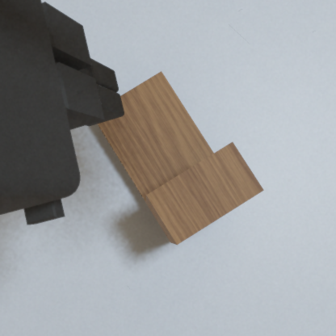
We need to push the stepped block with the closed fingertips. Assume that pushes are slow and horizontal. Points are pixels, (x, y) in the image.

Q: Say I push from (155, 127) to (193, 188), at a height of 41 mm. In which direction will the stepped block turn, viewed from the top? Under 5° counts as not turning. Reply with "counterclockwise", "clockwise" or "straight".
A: straight

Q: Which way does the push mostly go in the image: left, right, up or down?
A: down
